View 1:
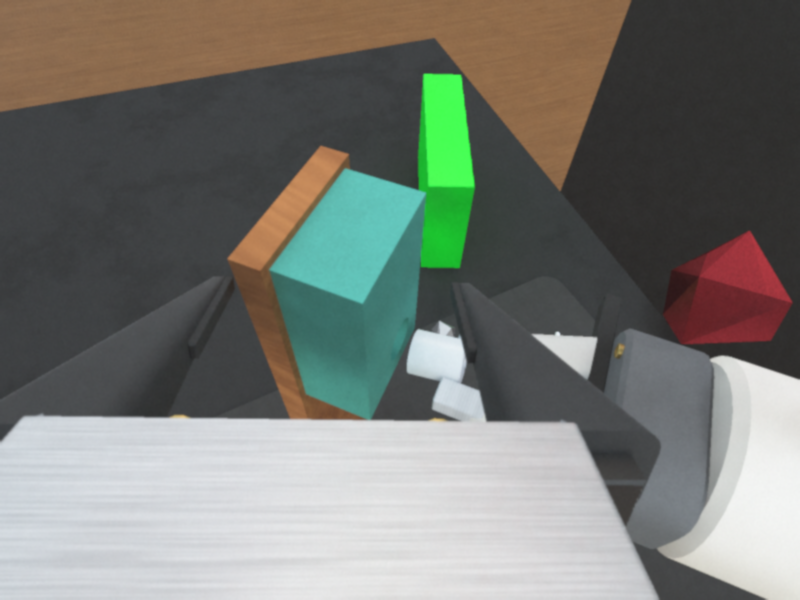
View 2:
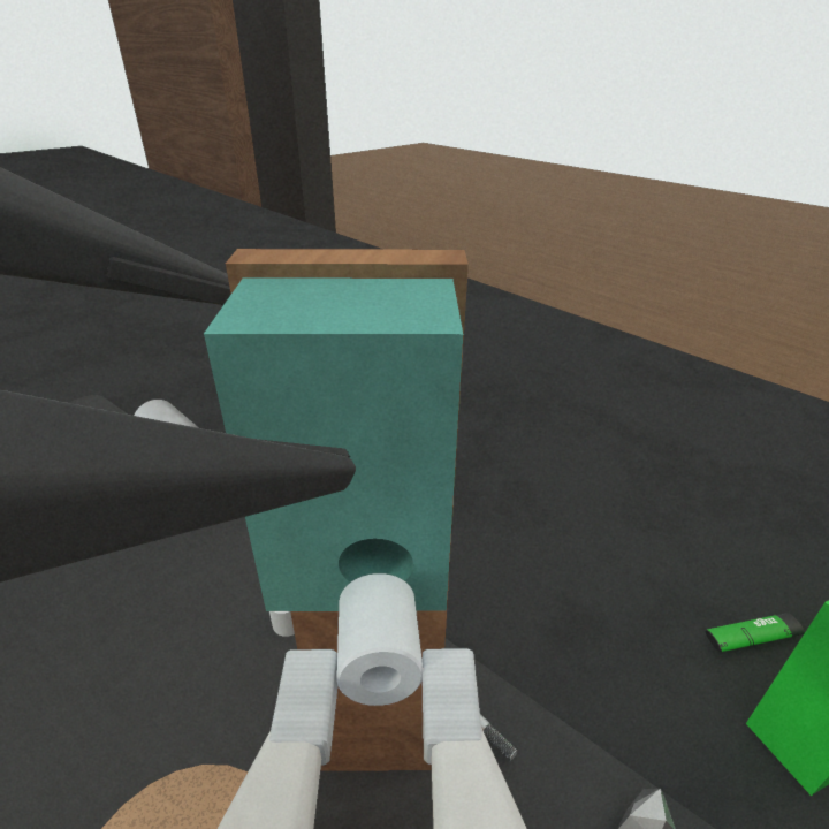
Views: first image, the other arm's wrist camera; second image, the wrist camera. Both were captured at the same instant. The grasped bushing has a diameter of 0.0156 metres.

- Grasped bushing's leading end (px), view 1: (413, 351)
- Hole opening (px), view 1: (399, 339)
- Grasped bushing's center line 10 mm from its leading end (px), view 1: (441, 357)
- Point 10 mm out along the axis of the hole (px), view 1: (427, 349)
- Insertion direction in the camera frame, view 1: [-0.92, -0.33, 0.21]
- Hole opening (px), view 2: (376, 565)
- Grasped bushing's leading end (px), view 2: (377, 601)
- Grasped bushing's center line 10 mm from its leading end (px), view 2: (378, 641)
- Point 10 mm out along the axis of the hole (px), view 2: (373, 605)
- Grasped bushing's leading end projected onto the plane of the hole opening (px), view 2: (378, 581)
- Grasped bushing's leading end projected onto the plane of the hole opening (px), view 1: (399, 346)

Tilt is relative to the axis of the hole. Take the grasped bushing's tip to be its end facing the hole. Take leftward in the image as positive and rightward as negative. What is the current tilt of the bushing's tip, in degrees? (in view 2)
4°

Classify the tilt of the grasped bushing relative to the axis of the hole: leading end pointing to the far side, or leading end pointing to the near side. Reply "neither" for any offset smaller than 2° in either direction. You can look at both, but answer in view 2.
Far side

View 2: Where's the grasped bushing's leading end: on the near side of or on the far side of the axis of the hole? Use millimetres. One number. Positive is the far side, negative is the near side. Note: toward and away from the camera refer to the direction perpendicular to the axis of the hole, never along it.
5.1

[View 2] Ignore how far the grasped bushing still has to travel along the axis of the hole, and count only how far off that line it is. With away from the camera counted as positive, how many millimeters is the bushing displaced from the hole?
5.1 mm

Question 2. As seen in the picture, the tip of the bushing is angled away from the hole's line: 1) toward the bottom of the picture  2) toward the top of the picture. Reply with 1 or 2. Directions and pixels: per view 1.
1

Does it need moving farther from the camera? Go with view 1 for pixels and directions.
No.
